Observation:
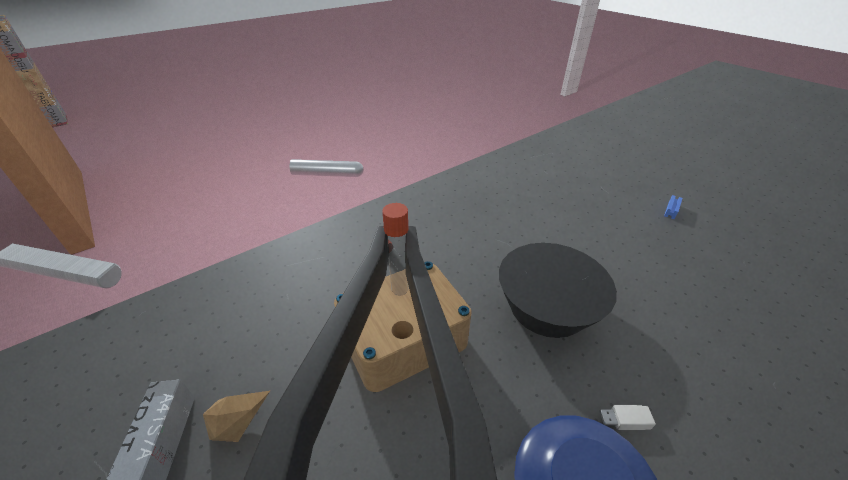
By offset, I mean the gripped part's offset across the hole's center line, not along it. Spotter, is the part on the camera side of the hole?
Yes
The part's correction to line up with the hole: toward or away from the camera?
Away
